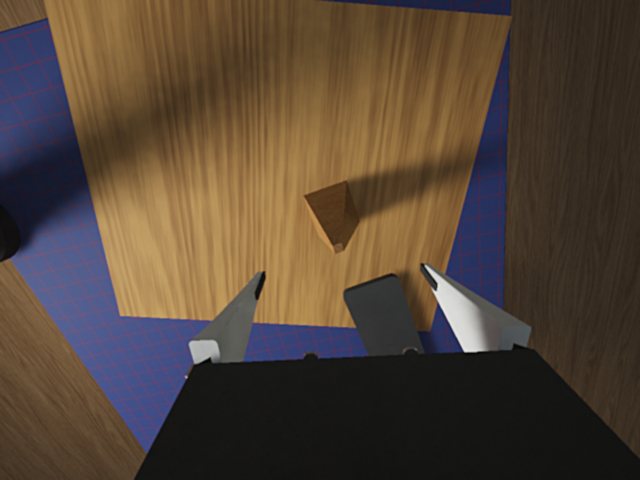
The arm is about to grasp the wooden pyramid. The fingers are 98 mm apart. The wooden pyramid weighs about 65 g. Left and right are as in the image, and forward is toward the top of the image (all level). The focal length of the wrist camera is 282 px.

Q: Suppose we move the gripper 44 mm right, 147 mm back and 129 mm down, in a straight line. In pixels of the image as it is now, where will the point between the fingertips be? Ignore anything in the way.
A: (365, 325)

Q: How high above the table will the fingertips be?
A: 18 mm

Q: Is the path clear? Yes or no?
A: Yes

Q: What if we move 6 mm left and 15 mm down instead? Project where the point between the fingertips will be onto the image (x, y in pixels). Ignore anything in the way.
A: (331, 260)

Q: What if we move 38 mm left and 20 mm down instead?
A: (285, 257)

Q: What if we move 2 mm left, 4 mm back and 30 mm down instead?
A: (336, 256)

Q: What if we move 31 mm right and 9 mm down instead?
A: (388, 263)

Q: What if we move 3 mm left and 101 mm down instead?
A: (330, 221)

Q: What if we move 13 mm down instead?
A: (341, 261)

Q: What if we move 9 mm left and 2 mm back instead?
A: (328, 273)

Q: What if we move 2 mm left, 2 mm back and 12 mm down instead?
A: (337, 264)
